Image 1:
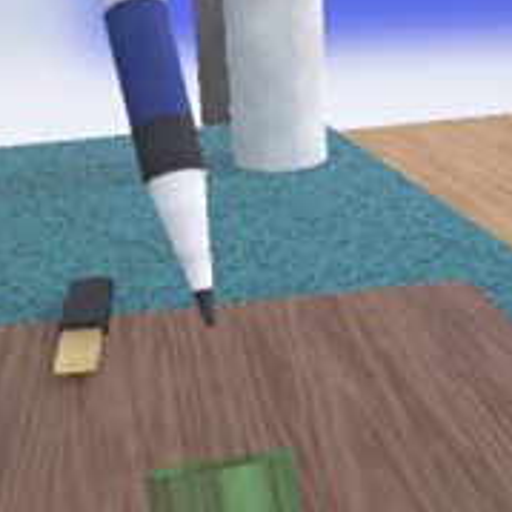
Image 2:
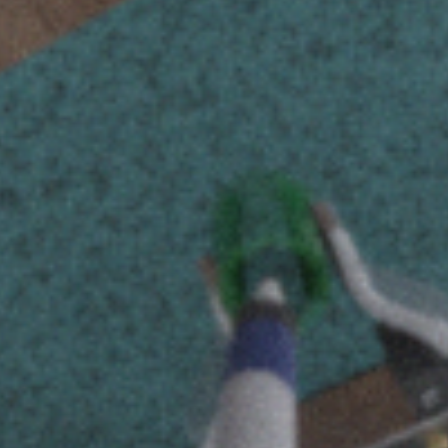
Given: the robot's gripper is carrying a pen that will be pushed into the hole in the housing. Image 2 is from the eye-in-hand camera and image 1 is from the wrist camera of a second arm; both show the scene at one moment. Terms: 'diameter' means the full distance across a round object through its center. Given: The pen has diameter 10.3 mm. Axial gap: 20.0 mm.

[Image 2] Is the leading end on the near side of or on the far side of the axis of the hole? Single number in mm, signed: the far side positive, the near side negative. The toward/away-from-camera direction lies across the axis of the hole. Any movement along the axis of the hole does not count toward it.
-10

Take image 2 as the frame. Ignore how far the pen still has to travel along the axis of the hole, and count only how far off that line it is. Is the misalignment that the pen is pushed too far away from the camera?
No

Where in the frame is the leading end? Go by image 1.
[211, 327]

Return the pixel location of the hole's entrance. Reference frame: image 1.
[217, 463]

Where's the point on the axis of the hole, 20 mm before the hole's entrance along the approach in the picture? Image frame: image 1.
[195, 326]

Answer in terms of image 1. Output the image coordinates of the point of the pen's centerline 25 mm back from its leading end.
[174, 173]

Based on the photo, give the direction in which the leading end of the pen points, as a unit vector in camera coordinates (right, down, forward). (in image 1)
[0.24, 0.97, -0.07]

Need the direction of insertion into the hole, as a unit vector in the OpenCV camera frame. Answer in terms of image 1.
[0.16, 0.99, -0.04]

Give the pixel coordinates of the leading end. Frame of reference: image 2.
[269, 276]

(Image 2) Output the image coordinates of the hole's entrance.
[274, 288]

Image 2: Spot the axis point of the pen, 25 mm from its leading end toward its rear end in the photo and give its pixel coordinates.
[264, 331]

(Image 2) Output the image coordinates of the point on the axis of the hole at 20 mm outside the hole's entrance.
[280, 328]

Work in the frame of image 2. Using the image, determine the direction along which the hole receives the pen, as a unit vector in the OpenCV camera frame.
[0.00, -0.34, 0.94]

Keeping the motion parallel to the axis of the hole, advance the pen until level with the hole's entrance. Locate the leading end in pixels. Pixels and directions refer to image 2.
[264, 239]

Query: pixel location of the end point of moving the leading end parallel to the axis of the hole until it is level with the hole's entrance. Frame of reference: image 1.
[232, 455]

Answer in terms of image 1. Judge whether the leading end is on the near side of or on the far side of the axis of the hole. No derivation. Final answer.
far side

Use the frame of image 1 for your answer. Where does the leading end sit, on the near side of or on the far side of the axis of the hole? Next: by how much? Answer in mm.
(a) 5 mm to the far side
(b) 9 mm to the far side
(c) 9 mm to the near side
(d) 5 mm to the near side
b
